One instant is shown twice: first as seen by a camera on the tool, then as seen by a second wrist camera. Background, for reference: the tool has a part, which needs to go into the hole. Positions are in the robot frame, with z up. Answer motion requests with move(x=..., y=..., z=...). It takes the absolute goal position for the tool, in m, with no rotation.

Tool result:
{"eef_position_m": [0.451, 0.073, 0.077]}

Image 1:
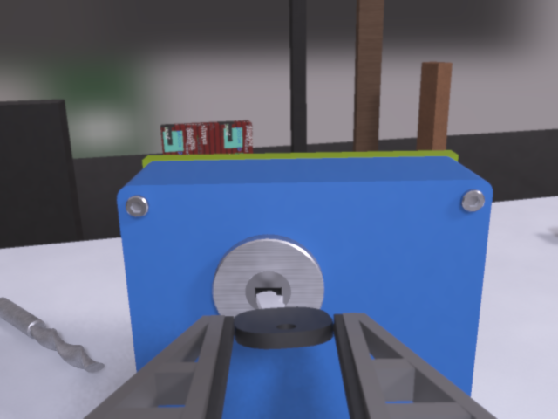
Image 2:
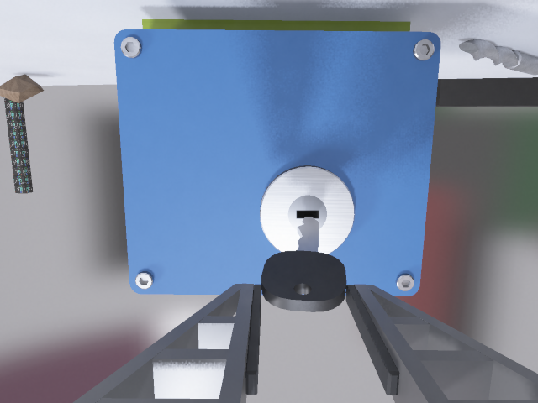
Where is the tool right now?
[0.451, 0.073, 0.077]
